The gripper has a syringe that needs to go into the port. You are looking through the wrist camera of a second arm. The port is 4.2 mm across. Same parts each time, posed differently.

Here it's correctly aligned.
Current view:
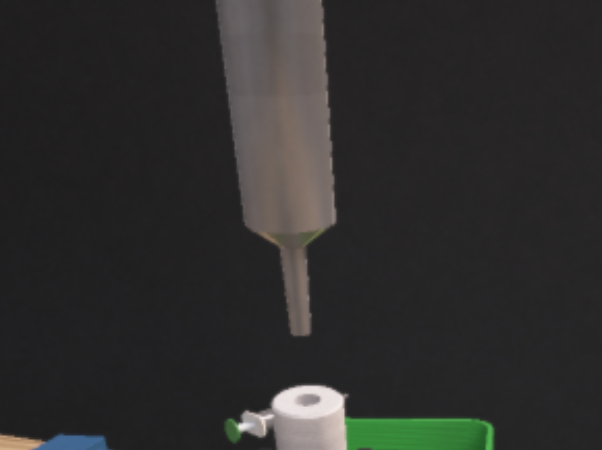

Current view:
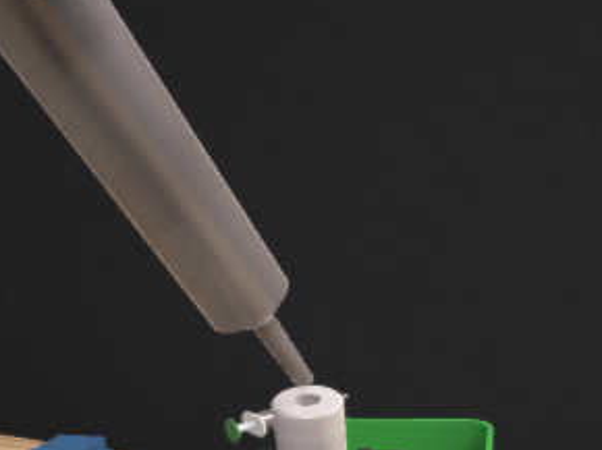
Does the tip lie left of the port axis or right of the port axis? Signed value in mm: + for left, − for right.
0
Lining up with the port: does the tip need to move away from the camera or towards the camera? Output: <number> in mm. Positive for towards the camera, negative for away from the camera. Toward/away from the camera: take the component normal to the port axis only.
0
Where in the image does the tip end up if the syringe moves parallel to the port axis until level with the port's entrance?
(307, 399)
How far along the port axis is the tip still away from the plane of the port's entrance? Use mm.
3 mm
